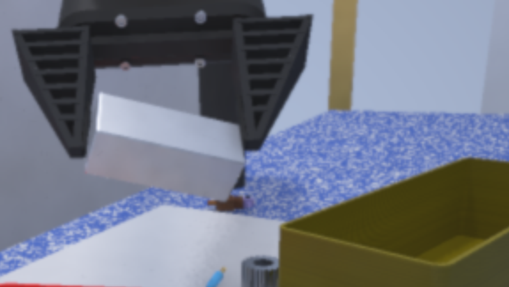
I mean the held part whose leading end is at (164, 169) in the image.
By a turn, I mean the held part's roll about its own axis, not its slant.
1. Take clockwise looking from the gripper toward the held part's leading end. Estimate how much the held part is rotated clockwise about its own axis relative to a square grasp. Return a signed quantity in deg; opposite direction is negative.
-19
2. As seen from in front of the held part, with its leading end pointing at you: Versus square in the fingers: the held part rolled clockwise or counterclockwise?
clockwise
